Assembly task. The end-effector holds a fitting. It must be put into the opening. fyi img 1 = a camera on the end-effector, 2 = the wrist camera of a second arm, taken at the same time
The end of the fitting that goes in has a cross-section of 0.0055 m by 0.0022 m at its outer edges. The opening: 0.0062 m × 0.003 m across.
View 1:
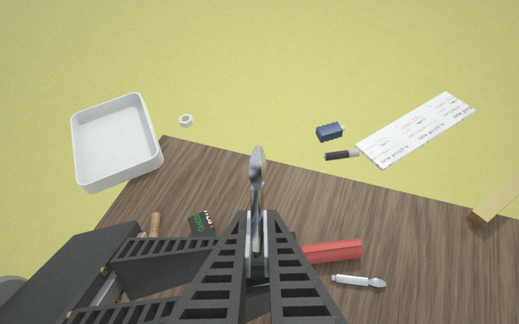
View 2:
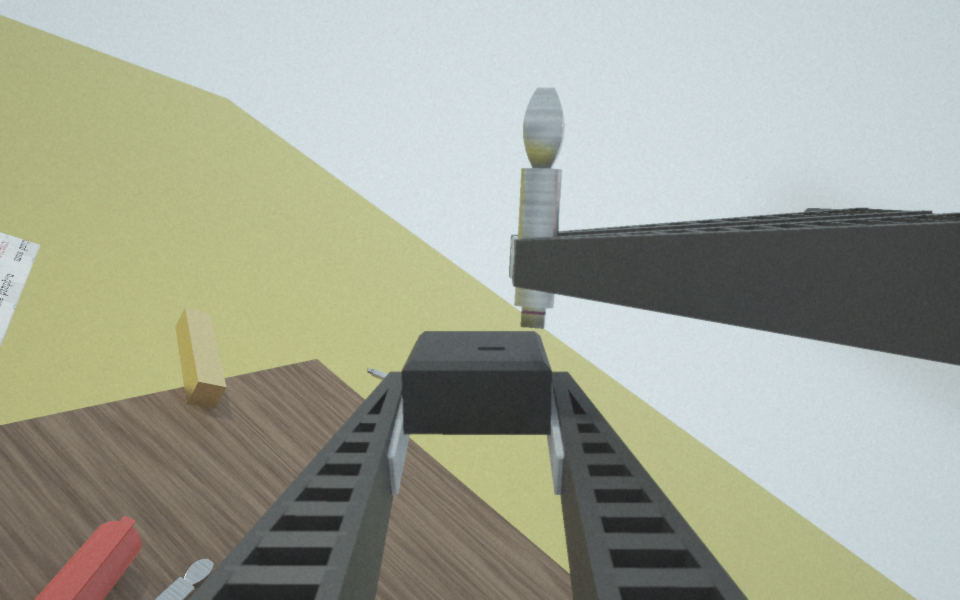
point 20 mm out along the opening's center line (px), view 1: (256, 215)
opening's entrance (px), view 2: (491, 348)
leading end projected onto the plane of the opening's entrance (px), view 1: (257, 263)

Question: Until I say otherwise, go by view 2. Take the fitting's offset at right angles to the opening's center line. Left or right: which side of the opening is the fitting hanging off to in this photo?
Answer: right
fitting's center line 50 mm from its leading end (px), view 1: (257, 153)
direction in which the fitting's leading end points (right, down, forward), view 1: [-0.01, 0.92, 0.39]

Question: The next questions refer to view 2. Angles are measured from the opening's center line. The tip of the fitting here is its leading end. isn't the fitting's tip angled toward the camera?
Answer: yes

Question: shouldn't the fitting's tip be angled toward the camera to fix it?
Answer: no
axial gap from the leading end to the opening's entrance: 5.0 mm
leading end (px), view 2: (532, 327)
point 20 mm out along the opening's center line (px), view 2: (491, 262)

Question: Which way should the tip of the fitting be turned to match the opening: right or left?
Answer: Right

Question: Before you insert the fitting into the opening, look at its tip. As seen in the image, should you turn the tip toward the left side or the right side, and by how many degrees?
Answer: The right side, 2.7 degrees
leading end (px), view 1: (257, 254)
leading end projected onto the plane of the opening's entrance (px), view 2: (532, 348)
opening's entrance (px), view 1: (258, 251)

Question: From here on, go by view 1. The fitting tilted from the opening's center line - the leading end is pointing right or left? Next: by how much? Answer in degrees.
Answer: left, 2.0°

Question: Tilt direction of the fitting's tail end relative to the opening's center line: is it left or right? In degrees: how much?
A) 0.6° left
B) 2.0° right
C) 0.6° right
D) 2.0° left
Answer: B
